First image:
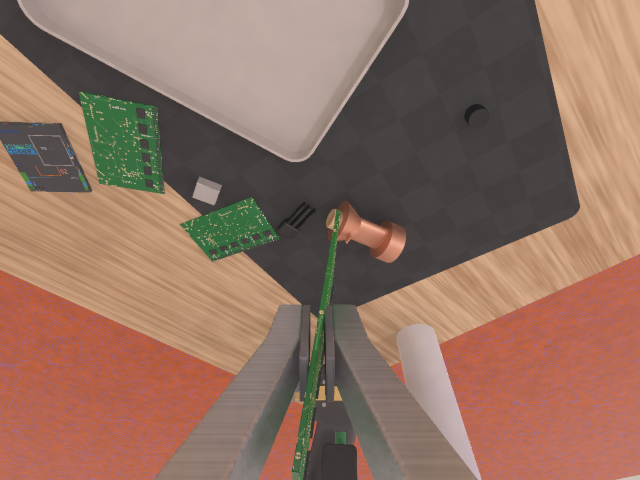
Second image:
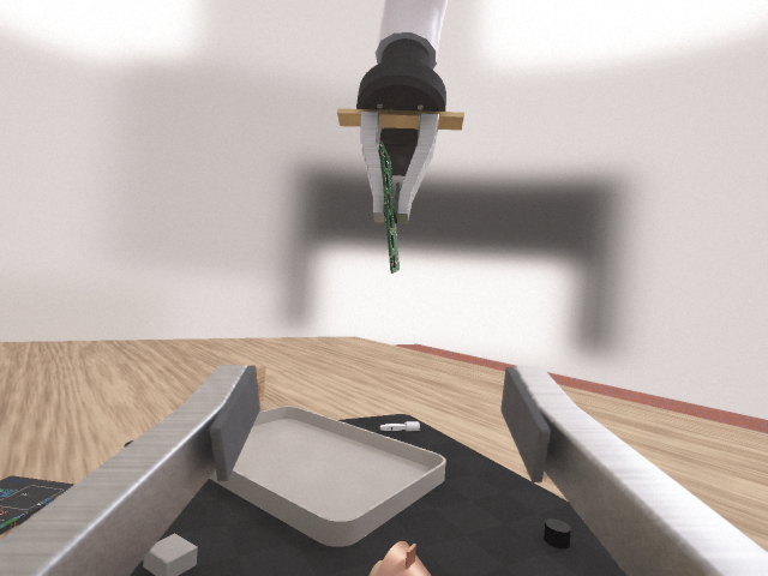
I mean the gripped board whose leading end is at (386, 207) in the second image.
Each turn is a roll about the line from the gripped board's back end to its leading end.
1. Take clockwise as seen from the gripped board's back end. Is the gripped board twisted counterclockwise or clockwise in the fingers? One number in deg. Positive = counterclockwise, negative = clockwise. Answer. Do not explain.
-8
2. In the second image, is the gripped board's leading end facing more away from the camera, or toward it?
toward
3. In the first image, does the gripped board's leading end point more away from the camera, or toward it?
away
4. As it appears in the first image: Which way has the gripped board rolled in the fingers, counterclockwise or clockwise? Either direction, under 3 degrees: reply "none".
clockwise
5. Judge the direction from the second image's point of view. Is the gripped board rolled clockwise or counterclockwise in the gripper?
counterclockwise
